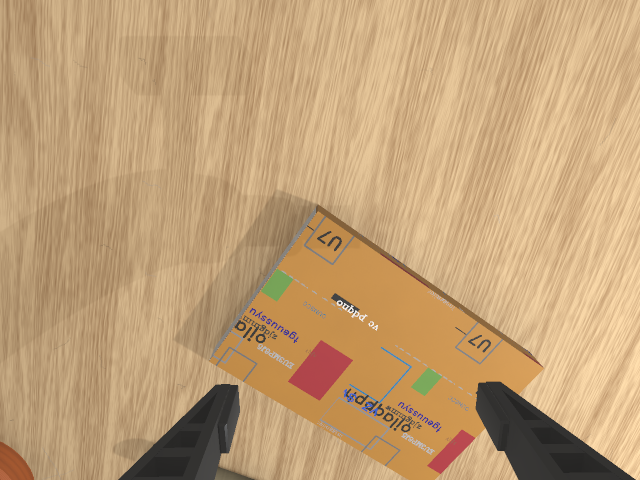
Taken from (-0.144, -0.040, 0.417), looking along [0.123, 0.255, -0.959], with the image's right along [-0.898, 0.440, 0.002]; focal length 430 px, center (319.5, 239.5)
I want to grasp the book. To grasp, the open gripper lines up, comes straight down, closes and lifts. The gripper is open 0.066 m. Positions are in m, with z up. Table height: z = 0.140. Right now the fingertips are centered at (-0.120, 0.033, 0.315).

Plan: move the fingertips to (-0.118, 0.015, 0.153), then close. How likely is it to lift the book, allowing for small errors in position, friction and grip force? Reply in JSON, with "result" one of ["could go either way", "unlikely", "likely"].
{"result": "unlikely"}

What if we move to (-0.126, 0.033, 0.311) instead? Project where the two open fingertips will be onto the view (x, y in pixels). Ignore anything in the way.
(258, 382) and (490, 380)

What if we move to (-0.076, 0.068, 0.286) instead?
(196, 465) and (372, 463)
